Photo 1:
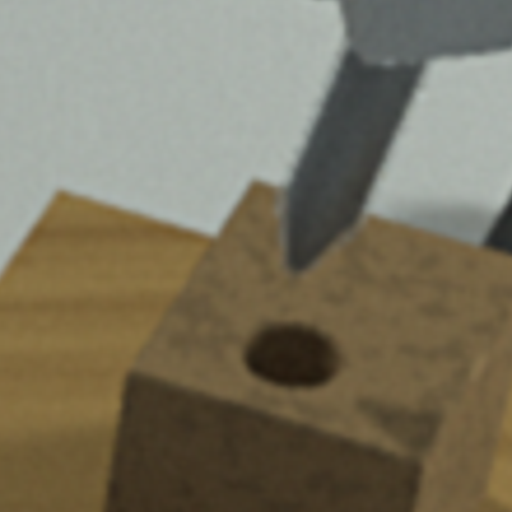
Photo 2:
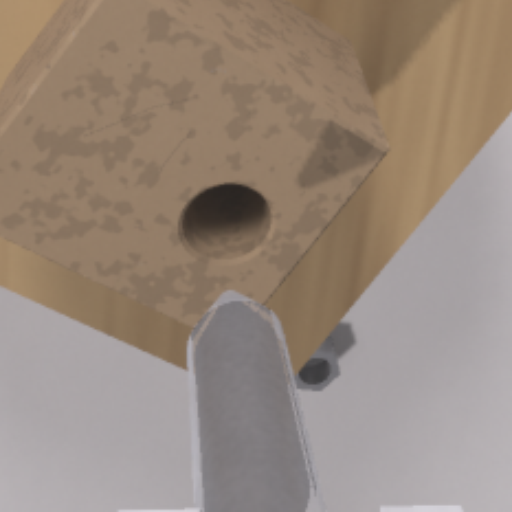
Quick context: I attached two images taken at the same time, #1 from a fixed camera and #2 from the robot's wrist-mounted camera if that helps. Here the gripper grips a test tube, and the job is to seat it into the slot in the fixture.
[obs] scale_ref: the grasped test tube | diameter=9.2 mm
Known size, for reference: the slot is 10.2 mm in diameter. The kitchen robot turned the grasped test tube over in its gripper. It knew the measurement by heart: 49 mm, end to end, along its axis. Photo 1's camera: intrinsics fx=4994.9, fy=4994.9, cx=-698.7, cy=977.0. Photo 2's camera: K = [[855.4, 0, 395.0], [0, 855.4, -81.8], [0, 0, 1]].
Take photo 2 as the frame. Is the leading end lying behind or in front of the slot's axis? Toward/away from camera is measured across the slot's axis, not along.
Behind
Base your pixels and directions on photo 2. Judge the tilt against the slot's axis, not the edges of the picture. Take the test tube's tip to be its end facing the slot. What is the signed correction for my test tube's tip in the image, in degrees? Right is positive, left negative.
4°
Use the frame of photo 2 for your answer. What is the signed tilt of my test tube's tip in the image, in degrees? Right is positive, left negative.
-4°
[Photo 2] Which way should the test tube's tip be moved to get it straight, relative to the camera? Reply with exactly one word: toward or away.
toward
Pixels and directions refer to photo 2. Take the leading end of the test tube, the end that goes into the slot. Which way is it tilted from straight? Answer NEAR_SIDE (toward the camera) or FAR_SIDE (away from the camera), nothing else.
FAR_SIDE
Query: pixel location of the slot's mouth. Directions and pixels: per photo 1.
[291, 354]
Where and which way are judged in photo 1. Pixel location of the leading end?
[293, 271]
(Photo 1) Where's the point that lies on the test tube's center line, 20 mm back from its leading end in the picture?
[361, 114]
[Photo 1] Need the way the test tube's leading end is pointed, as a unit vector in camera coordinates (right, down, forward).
[-0.19, 0.67, 0.72]
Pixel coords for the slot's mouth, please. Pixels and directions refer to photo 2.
[227, 224]
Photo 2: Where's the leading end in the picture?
[229, 300]
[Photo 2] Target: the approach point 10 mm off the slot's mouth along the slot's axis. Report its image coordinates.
[229, 283]
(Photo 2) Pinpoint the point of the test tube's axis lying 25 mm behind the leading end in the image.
[254, 474]
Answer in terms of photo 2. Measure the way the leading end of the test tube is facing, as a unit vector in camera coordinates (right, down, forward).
[-0.26, -0.10, 0.96]
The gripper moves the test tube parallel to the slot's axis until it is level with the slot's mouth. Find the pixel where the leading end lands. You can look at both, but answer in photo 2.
[227, 236]
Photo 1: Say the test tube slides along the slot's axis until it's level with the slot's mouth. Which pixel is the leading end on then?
[277, 355]
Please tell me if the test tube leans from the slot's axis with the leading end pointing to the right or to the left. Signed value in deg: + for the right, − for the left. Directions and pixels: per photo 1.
-11
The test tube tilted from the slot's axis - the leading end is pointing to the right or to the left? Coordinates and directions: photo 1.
Left
